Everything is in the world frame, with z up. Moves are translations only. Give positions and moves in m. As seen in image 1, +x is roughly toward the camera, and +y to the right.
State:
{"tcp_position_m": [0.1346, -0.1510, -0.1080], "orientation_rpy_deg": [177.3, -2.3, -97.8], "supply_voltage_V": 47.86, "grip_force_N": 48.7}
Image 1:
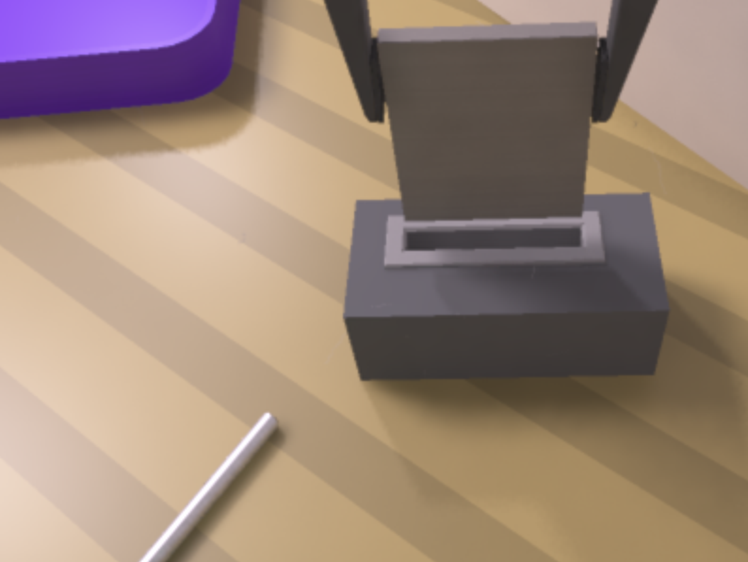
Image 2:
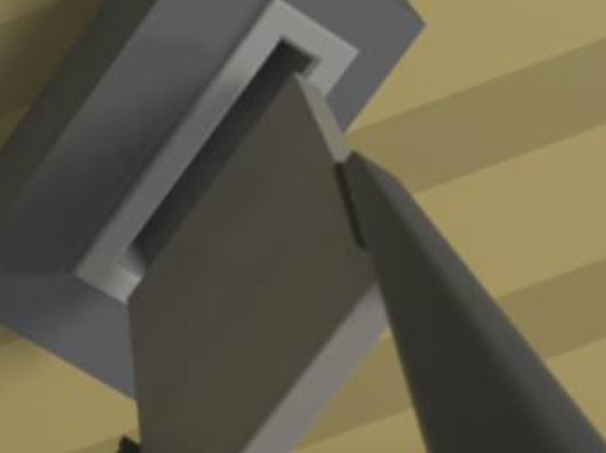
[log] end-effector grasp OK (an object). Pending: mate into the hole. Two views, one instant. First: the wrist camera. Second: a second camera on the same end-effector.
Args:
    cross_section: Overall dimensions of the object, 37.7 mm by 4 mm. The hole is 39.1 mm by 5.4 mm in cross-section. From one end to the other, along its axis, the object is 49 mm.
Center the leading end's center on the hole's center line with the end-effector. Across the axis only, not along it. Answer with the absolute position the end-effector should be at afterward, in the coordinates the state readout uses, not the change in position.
[0.1347, -0.1510, -0.1080]
